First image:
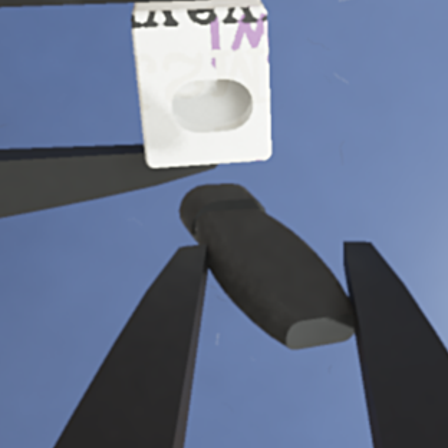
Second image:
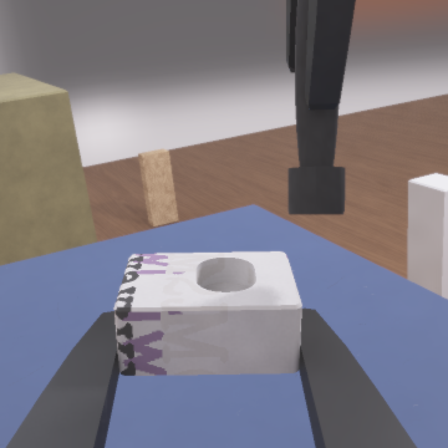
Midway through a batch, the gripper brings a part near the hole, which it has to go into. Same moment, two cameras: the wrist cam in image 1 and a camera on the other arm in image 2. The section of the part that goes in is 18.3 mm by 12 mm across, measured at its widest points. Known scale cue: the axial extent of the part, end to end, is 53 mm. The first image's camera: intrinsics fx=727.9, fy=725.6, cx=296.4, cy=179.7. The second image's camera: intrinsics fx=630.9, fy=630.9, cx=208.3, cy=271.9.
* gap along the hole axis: 1.43 cm
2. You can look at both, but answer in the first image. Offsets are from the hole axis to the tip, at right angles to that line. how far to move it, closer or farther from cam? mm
closer, 19.7 mm
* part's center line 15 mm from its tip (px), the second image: (316, 144)
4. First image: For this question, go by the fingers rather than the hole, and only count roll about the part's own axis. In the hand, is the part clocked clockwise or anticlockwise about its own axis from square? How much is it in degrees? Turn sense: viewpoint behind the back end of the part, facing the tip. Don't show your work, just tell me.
10 deg clockwise
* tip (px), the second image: (316, 214)
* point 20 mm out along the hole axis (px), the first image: (217, 136)
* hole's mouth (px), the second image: (225, 273)
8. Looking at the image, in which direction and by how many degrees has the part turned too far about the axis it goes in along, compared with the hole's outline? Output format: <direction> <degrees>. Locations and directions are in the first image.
clockwise 10
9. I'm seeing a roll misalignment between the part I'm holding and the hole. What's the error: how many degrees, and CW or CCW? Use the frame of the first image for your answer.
10° CW
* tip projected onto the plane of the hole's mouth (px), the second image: (313, 274)
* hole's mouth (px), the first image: (212, 106)
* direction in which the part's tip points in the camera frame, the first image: [-0.45, -0.39, 0.80]
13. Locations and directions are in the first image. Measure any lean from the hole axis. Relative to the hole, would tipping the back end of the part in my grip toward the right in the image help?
No
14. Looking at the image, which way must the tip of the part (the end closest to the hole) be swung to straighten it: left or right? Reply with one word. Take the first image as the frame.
right
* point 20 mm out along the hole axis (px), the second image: (225, 188)
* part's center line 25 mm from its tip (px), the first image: (257, 255)
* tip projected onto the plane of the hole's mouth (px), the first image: (211, 180)
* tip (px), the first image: (214, 205)
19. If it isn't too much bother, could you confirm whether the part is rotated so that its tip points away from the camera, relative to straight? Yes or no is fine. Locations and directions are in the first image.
No
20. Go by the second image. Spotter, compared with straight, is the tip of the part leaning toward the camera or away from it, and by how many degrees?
Toward the camera, 18°
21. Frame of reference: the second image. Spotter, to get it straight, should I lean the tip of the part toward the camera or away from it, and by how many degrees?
Away from the camera, 18°
